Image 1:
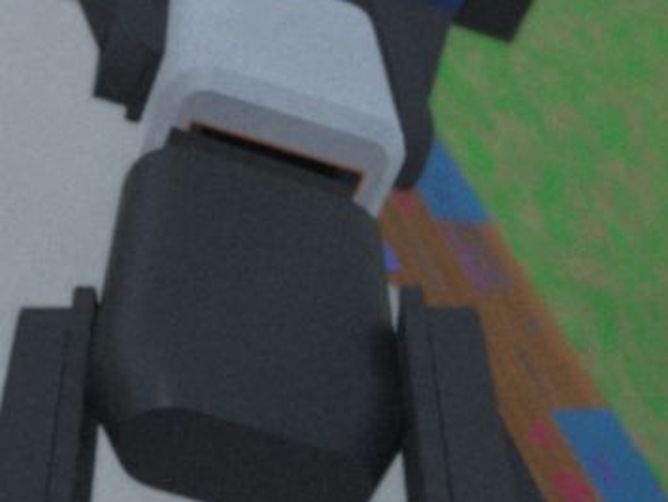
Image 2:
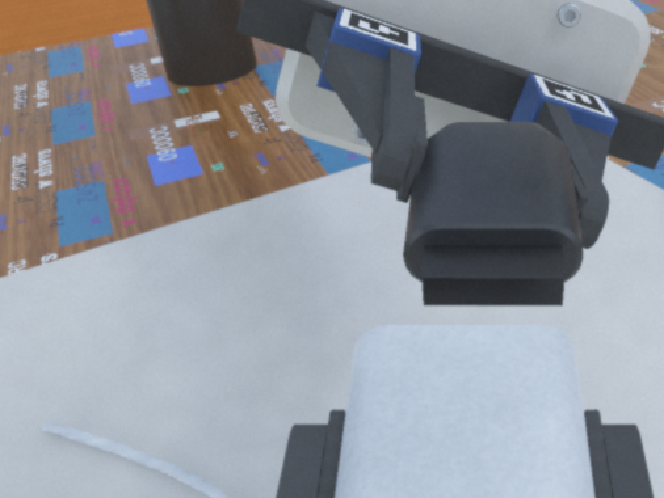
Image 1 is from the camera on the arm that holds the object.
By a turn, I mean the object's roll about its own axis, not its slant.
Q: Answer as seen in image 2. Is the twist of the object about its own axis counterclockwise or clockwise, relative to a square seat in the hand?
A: counterclockwise
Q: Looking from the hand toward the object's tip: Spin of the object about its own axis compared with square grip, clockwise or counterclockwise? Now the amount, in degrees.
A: 21° clockwise
